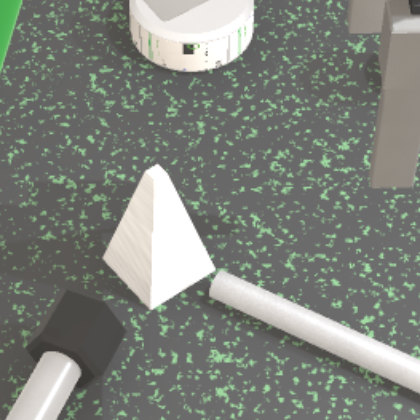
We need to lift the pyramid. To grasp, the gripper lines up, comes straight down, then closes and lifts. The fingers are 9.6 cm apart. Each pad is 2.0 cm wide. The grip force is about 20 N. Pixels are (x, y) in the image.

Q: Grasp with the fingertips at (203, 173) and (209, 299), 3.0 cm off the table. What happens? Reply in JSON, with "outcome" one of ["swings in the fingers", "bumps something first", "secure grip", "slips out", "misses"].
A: {"outcome": "slips out"}
